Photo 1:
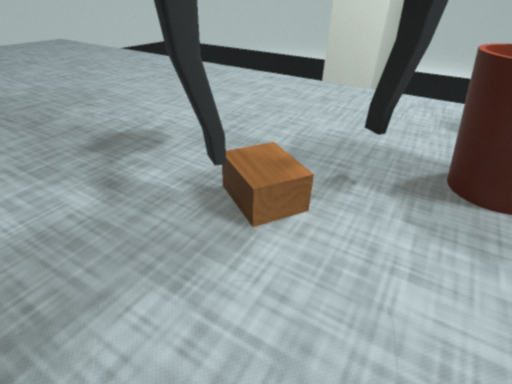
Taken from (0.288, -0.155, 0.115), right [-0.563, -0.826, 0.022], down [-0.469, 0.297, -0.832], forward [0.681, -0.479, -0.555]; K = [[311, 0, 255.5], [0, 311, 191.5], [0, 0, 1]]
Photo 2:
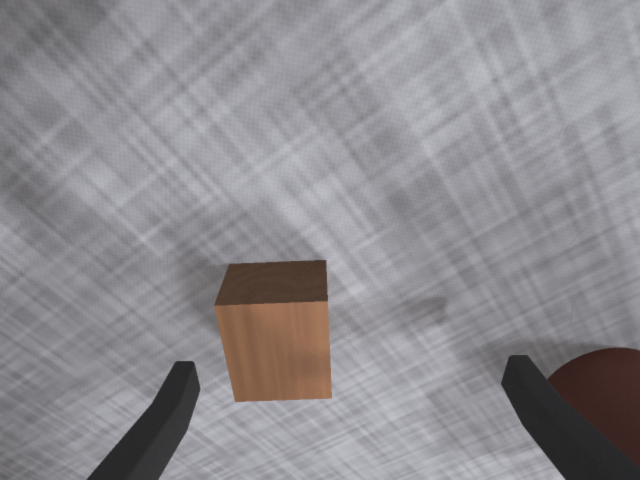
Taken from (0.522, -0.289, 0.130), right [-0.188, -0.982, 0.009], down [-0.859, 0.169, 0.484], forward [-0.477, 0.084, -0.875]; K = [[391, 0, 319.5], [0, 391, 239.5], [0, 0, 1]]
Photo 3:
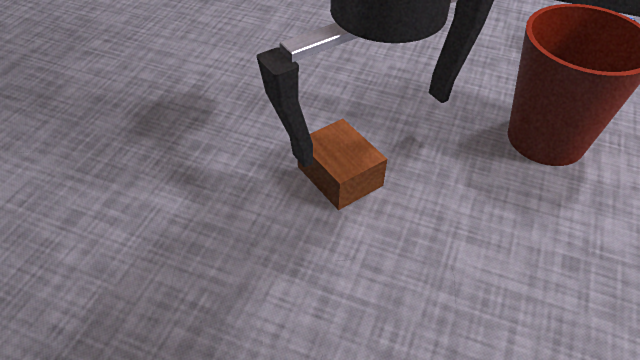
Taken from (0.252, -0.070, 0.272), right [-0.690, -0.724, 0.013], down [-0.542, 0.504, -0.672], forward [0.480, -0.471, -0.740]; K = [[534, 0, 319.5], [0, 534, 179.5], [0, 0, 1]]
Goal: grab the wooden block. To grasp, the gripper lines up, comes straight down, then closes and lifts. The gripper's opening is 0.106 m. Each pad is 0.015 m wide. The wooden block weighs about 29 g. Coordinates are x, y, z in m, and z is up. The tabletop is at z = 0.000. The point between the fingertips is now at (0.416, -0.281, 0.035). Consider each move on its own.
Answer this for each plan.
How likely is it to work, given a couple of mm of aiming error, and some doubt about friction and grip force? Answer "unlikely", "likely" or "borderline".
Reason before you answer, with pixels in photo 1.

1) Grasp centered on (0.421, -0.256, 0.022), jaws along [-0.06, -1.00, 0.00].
Open fingertips: (183, 191) and (331, 150)
Their height above the table: 0.022 m
Way in: clear.
The fingers overlap it by 0.005 m from their tips.
Width at the pads: 0.038 m
Once gripped, the pads press on it head-on.
Weight: about 29 g
Center of mass: (264, 180), 0.000 m horizontally from the middle of where it's gripped
The pads can hold that.
Answer: likely

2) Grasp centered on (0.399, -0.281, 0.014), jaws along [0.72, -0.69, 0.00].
Open fingertips: (320, 241) and (320, 146)
Their height above the table: 0.014 m
Way in: clear.
The fingers overlap it by 0.012 m from their tips.
They meet a corner or a slope.
That's too steep for friction to hold.
Answer: unlikely
